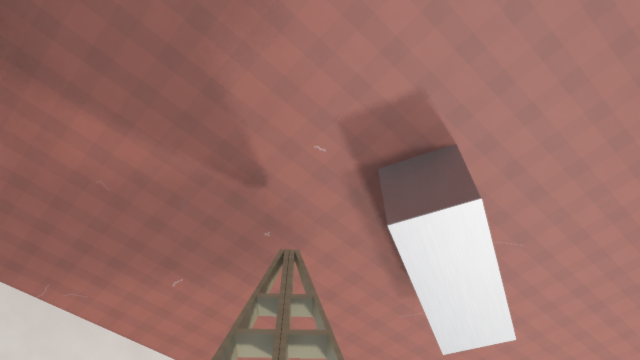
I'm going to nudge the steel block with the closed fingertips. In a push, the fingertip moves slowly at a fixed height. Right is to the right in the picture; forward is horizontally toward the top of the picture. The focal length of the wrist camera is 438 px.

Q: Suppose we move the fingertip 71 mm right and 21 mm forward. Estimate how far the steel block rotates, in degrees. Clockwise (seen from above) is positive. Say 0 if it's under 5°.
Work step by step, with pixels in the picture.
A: The push goes from [289, 254] to [498, 212].
In the picture, it goes mostly right.
The center of mass is at [449, 257]. Projected to the push's height, it's at [454, 273].
The push's line passes above the center of mass.
Pushing right, above the center of mass, turns it clockwise.
Answer: 45

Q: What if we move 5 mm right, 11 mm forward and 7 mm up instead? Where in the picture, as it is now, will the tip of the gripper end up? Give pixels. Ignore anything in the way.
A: [301, 246]
